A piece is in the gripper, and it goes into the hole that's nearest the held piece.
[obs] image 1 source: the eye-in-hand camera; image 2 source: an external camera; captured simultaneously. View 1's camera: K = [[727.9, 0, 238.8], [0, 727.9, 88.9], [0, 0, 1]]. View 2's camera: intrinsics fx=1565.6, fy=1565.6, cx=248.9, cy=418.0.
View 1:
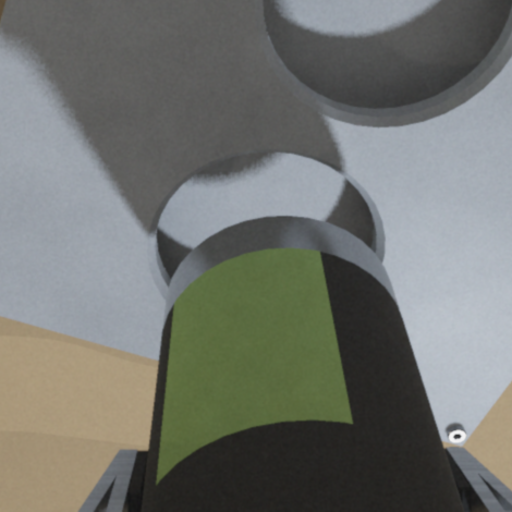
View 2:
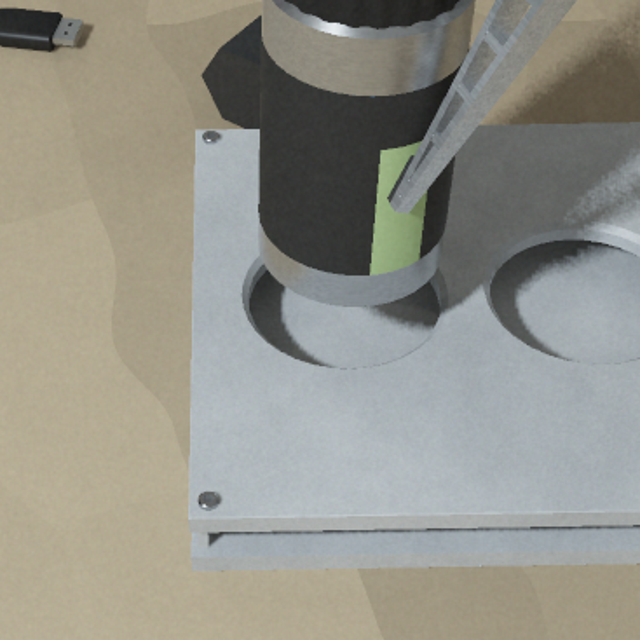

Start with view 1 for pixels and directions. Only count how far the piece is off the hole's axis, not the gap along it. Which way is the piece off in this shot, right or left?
It's off to the right.
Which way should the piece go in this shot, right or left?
It should go left.
